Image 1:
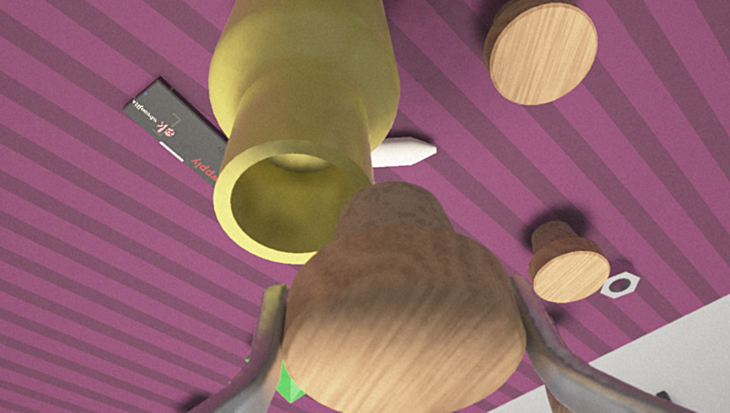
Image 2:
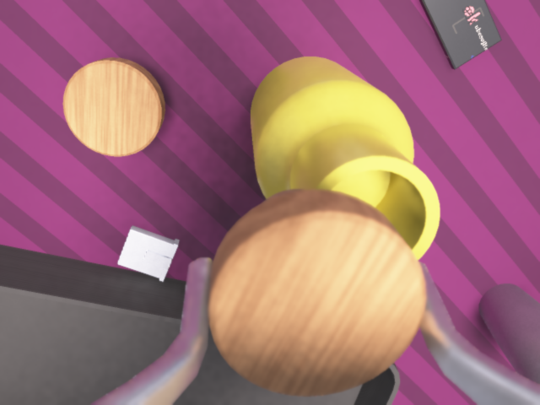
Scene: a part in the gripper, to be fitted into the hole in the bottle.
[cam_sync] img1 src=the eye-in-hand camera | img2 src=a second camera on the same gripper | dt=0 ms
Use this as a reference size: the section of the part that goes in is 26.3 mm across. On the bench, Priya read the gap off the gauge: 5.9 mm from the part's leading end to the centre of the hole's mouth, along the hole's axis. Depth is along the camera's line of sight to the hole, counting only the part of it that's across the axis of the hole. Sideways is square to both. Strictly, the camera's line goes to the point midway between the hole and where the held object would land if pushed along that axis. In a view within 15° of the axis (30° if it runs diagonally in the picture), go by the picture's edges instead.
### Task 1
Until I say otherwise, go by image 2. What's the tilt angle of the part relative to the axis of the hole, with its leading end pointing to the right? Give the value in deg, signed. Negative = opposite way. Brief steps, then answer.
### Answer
Leading end at (294, 232)
30 mm back along its center line: (318, 310)
If it were straight, that would be at (313, 310)
The difference has a component of 4.5 px to the right
At about 5.89 px/mm, that's 4.5 / 5.89 = 0.8 mm
Its back end leans asin(0.8 / 30) = 2° that way, so its leading end points to the left
=> -2
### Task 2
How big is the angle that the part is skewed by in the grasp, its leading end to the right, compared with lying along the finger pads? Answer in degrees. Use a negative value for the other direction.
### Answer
-2
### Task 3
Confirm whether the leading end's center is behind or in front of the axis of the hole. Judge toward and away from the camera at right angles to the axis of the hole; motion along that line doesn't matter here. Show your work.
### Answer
Image 2: leading end at (294, 232), hole at (371, 222)
Image 1: leading end at (391, 223), hole at (296, 207)
Let g be the gap along the axis, d the offset away from image 2's camera, and s the offset to the right in image 2
s ≈ -17.2 mm
In image 2 it looks -6.6 mm out along the axis: 0.49 g + 0.86 d + 0.13 s = -6.6
In image 1 it looks 1.5 mm out along the axis: 0.64 g - 0.63 d + 0.44 s = 1.5
Solving: g = 5.9 mm, d = -8.4 mm
=> In front
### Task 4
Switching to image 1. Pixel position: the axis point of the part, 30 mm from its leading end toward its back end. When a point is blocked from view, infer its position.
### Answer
(403, 353)
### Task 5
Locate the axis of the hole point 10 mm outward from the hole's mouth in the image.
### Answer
(293, 241)
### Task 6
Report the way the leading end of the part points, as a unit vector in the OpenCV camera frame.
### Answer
[-0.02, -0.64, 0.77]
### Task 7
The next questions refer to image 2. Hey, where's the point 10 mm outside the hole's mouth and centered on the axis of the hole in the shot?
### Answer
(383, 241)
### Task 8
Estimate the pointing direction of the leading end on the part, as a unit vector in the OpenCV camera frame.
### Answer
[-0.09, -0.38, 0.92]
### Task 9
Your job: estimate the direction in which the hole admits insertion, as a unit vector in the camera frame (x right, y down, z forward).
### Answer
[-0.06, -0.38, 0.92]
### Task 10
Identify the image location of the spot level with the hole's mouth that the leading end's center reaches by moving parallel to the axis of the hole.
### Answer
(292, 221)
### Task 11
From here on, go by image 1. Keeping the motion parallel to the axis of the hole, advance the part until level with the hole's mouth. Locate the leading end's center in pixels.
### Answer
(389, 204)
